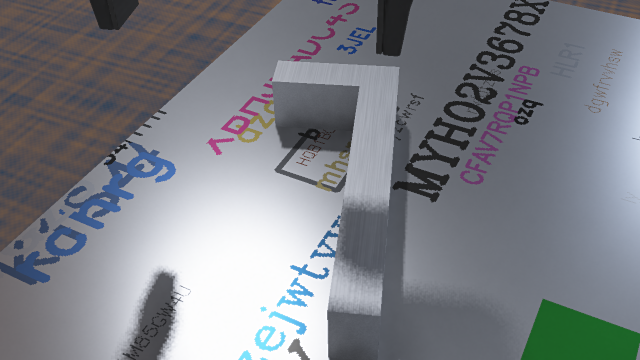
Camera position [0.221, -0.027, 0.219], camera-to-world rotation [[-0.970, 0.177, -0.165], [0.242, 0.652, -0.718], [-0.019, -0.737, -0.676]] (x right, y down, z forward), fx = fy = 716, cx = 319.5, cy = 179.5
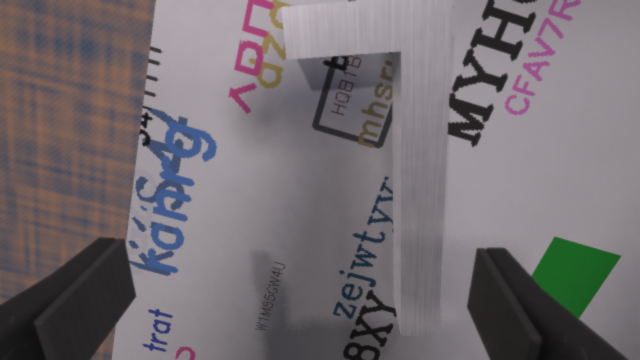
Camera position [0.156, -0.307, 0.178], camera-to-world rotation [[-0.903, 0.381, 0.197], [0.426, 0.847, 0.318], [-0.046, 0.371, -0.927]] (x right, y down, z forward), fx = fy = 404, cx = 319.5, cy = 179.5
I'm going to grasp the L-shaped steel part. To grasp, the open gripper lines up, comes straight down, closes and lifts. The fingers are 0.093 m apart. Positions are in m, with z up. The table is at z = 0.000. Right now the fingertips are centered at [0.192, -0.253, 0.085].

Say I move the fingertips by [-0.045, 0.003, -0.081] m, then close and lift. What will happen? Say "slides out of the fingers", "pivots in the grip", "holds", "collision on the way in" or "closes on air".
holds

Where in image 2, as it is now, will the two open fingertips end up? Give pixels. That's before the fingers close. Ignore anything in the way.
[305, 134] and [518, 137]

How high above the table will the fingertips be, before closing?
0.004 m

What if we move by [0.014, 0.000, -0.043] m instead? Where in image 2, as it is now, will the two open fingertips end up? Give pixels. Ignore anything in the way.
[156, 215] and [400, 221]

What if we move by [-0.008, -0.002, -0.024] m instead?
[181, 211] and [469, 218]

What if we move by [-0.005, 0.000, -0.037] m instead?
[192, 204] and [454, 209]

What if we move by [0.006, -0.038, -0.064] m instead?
[139, 106] and [375, 109]

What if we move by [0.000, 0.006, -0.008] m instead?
[155, 269] and [469, 278]
